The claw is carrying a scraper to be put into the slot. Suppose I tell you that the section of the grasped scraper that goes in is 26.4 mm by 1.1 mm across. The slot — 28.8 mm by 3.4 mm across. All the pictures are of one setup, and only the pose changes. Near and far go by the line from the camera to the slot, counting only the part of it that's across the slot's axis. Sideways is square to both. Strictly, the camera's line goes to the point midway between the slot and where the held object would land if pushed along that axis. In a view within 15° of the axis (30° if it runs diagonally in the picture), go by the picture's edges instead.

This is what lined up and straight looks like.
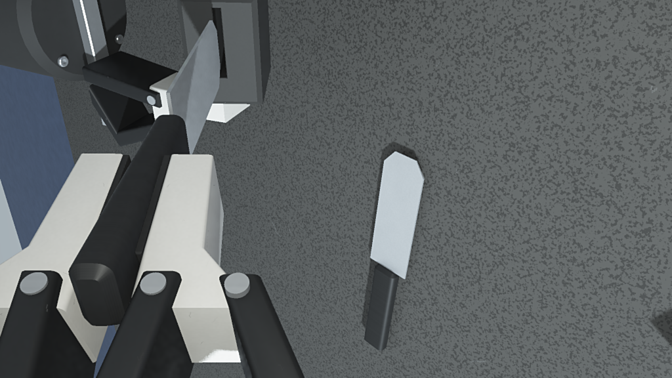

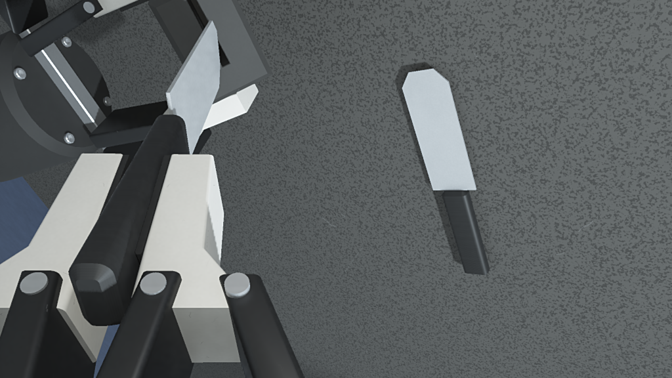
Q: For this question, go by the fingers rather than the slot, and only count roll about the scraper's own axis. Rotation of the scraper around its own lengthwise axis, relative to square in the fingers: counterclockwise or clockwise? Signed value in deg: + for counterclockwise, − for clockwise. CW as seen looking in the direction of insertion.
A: 0
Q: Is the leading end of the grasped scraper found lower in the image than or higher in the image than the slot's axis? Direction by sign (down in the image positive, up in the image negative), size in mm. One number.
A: +5
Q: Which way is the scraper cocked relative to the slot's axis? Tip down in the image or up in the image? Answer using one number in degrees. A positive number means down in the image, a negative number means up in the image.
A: -7
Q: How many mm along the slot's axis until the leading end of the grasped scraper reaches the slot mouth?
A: Can't tell exactly from nearly end-on: probably 0 to 10 mm. A look from the side would settle it.

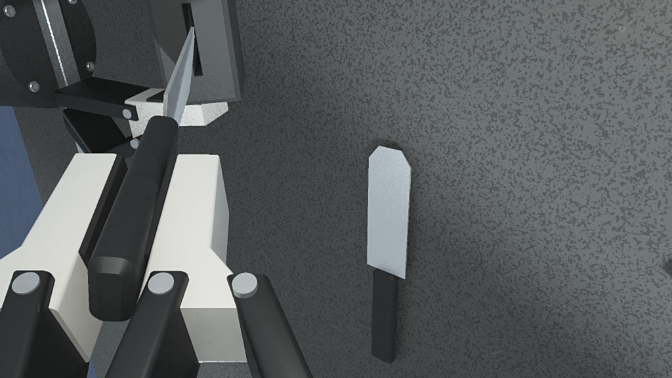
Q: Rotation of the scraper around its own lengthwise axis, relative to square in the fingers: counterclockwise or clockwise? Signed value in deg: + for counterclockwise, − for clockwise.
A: -11
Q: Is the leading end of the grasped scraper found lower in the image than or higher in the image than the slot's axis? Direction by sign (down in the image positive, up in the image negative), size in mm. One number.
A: +4
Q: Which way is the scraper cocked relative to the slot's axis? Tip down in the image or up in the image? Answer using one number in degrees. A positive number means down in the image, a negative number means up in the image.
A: -6
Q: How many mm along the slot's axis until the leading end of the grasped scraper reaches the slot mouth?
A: Can't tell exactly from nearly end-on: probably 0 to 12 mm. A look from the side would settle it.

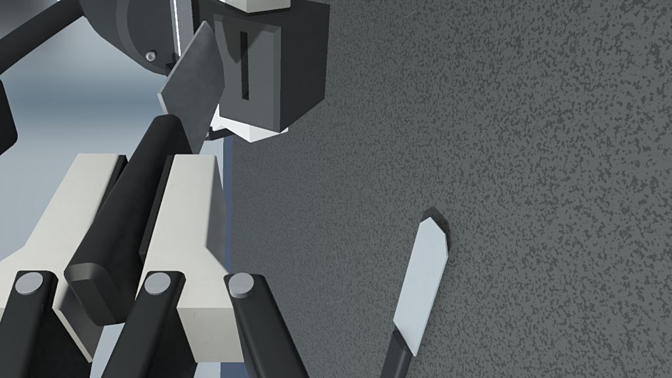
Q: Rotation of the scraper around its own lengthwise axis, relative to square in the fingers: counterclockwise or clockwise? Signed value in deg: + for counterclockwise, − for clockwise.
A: +10
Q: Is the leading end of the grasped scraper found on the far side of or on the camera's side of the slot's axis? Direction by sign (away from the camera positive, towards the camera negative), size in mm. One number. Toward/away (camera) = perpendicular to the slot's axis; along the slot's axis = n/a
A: +2
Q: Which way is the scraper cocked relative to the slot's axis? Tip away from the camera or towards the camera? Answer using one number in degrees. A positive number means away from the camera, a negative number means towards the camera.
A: +22
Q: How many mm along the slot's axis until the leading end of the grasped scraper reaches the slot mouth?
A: 7 mm
